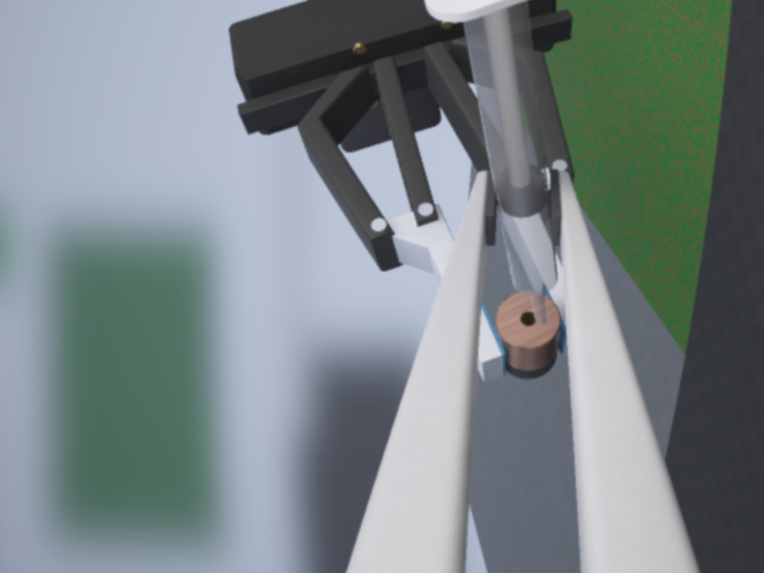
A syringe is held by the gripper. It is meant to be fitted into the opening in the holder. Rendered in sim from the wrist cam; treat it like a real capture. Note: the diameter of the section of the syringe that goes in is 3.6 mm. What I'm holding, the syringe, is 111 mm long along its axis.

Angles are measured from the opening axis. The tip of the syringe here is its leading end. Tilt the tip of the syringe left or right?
Left
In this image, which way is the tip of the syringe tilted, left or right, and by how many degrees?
Right, 6 degrees
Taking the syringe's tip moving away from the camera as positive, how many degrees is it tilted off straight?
-7°
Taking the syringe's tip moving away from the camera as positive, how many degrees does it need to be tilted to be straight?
7°
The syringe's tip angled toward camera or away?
toward
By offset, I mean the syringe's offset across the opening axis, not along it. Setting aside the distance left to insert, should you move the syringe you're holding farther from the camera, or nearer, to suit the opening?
Farther
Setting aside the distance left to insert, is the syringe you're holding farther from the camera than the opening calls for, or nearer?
Nearer
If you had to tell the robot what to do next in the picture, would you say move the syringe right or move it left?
I'd say move it left.
